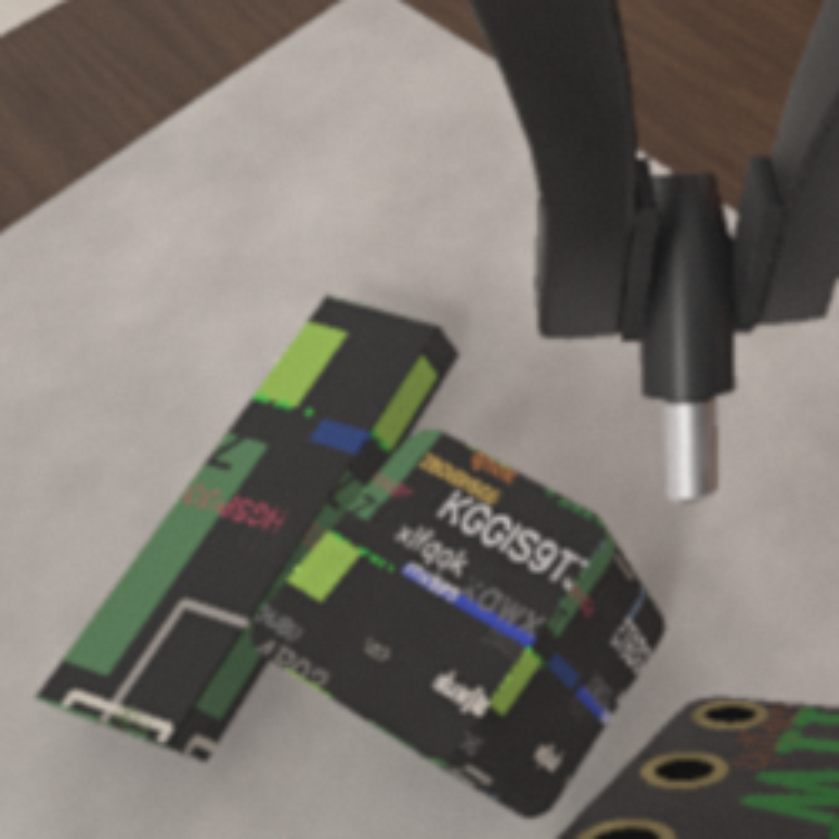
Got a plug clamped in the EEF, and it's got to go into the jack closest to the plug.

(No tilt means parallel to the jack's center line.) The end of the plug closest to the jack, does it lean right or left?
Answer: It leans right.
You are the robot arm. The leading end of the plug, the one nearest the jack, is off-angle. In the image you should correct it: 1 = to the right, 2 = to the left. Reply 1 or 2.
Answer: 2
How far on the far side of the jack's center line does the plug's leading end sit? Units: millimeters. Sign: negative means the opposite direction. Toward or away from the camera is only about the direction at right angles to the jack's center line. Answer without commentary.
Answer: -0.4
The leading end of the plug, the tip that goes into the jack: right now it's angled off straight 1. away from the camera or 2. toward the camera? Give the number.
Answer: 1
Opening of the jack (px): (684, 770)
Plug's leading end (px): (691, 498)
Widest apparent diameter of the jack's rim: 62 px
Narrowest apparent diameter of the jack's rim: 24 px
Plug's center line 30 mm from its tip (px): (684, 203)
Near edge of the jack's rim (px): (684, 782)
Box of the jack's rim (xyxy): [653, 758, 715, 782]
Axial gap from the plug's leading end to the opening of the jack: 27.0 mm
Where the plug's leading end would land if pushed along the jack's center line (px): (673, 772)
